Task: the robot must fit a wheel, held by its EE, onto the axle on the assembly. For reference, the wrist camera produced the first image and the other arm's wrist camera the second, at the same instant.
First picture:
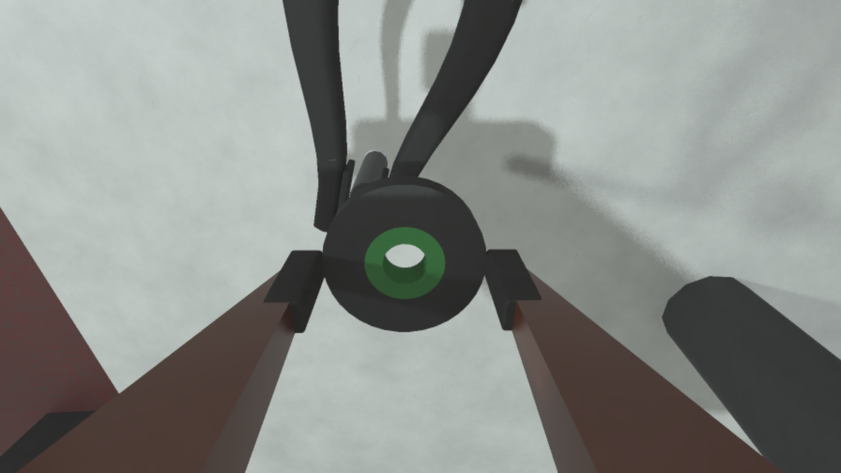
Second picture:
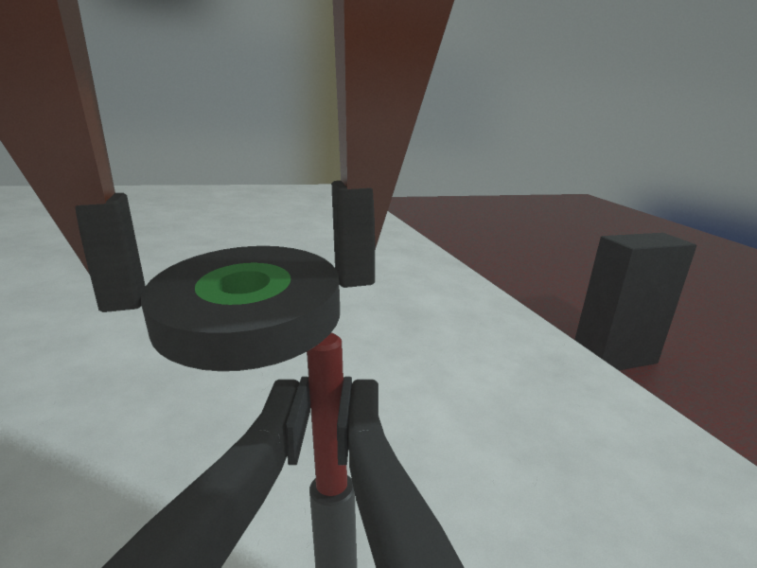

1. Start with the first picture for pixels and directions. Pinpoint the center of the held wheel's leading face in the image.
(405, 249)
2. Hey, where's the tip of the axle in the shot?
(348, 255)
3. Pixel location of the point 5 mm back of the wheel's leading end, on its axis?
(405, 257)
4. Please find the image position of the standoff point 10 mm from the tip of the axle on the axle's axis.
(344, 272)
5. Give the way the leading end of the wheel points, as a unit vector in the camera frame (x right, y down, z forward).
[-0.04, -0.39, 0.92]
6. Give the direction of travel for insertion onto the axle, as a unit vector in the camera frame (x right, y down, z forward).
[-0.03, -0.45, 0.89]
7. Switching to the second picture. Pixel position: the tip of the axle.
(323, 338)
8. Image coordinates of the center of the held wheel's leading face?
(248, 318)
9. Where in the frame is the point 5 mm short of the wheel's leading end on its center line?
(245, 299)
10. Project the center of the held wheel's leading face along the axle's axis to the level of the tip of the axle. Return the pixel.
(254, 366)
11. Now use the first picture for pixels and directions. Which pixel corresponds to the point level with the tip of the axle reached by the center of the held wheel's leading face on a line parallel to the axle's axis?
(405, 229)
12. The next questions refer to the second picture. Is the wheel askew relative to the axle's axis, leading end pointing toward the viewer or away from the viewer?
away
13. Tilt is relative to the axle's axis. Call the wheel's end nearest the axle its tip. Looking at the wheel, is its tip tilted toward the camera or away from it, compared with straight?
away
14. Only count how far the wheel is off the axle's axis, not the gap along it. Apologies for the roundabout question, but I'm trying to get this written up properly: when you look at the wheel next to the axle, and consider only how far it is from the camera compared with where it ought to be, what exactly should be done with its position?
Move it farther from the camera
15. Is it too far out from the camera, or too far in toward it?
Too far in toward the camera, 9.9 mm.
